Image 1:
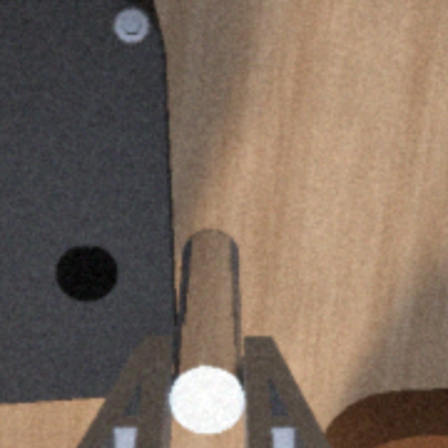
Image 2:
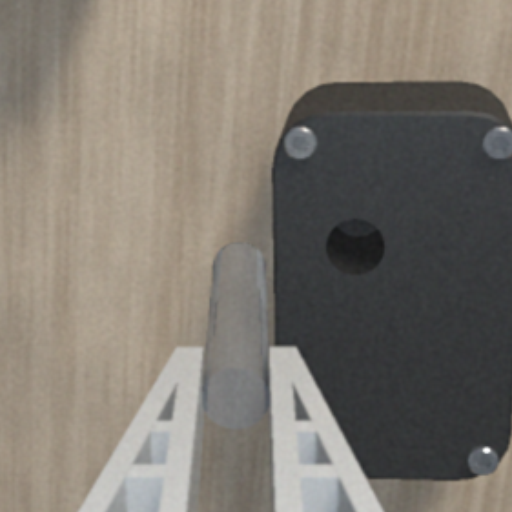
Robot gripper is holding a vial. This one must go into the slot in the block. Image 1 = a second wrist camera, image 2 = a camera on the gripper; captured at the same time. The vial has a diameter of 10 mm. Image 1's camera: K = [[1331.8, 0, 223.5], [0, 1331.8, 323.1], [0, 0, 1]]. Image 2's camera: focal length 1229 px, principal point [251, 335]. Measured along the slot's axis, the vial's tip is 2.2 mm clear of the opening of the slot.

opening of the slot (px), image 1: [86, 273]
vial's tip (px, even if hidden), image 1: [210, 254]
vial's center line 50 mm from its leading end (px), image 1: [207, 380]
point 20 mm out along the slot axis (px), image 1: [88, 322]
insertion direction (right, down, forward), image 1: [-0.10, -0.43, 0.90]
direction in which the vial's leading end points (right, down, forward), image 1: [0.00, -0.40, 0.92]
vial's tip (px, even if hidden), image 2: [239, 265]
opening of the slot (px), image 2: [355, 247]
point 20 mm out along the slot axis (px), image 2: [352, 281]
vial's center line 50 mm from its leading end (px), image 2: [236, 380]
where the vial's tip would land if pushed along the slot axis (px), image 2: [240, 261]
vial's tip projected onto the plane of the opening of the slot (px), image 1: [209, 249]

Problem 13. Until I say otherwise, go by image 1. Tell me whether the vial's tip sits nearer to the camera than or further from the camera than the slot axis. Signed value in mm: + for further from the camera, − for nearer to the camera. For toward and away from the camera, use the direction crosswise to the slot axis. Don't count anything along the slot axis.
-1.5

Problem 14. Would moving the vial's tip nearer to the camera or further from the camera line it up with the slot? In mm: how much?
further, 1.5 mm

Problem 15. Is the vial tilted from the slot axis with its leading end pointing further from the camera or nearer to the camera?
further

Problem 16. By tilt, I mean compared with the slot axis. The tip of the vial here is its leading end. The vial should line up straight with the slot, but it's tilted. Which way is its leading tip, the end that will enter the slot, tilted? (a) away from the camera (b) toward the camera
a

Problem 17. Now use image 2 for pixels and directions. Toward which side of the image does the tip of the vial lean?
Left
